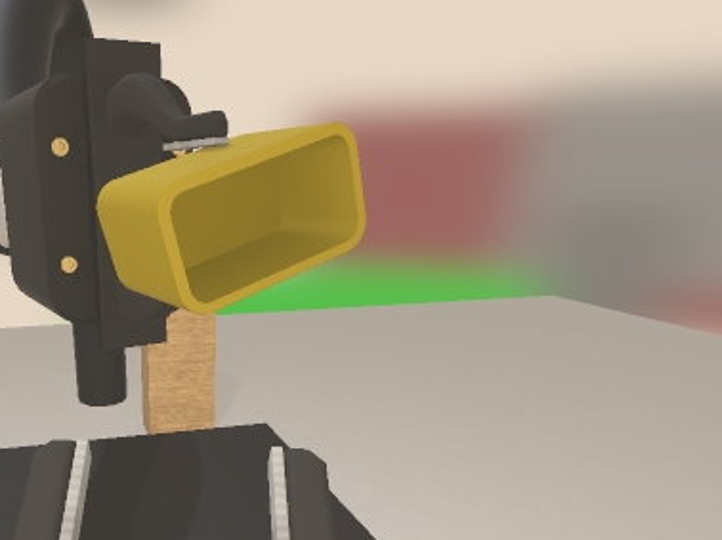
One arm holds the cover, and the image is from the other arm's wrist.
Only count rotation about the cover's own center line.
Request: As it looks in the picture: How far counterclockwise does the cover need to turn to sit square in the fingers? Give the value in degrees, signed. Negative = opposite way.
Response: -16.3
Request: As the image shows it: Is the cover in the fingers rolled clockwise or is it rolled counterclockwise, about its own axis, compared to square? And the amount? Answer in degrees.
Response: 16.3 deg counterclockwise
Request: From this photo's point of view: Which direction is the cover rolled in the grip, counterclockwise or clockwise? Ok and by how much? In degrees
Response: 16.3 deg counterclockwise
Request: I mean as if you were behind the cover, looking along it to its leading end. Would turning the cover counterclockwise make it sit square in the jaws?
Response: Yes
